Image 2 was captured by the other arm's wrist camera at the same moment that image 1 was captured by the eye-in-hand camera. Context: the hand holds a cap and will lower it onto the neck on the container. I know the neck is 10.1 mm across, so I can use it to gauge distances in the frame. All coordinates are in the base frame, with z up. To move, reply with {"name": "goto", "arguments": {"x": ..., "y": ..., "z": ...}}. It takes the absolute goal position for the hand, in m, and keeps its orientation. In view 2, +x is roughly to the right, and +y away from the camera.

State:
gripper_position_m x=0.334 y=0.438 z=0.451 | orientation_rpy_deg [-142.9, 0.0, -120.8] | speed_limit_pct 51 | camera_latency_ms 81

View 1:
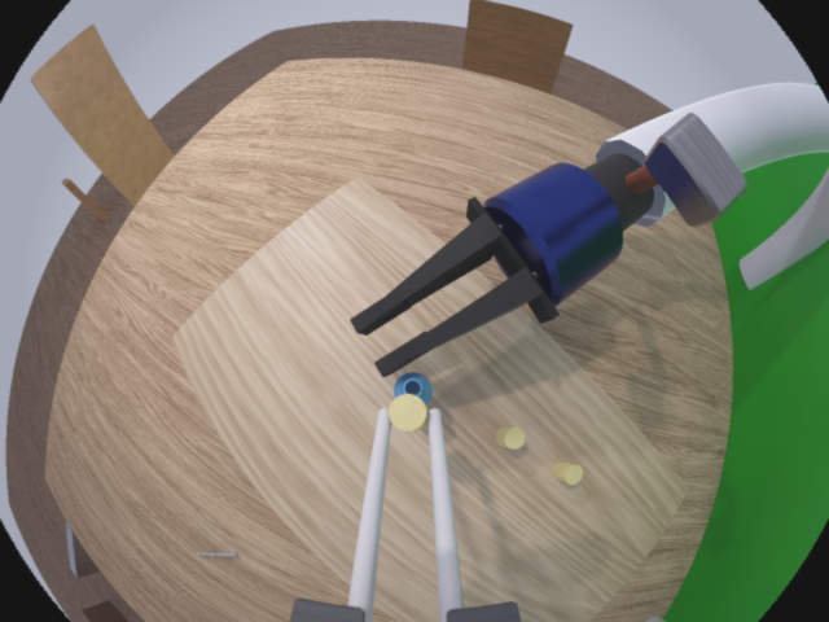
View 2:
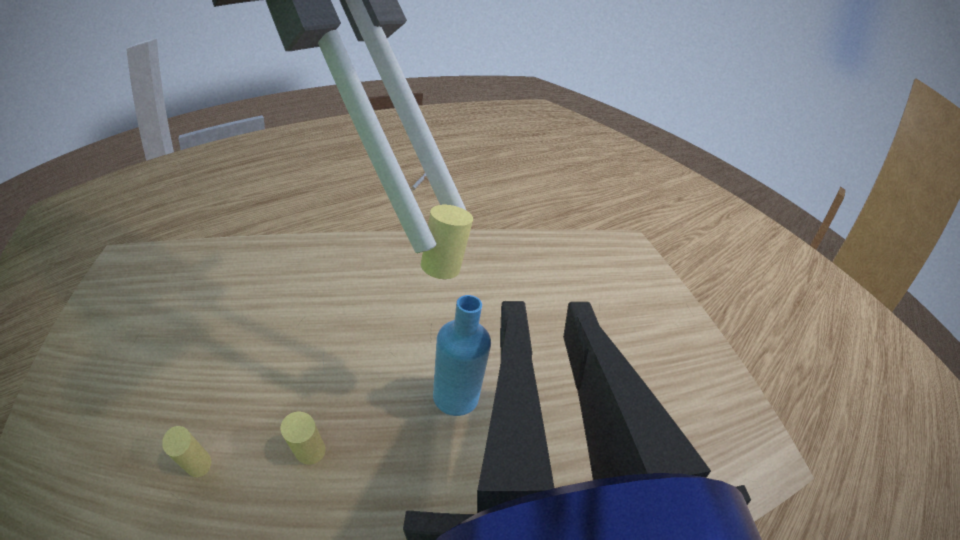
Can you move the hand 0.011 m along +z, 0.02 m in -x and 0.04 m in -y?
{"name": "goto", "arguments": {"x": 0.314, "y": 0.398, "z": 0.462}}
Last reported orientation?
[-142.9, 0.0, -120.8]
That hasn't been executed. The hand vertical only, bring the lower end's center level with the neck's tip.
{"name": "goto", "arguments": {"x": 0.334, "y": 0.438, "z": 0.440}}
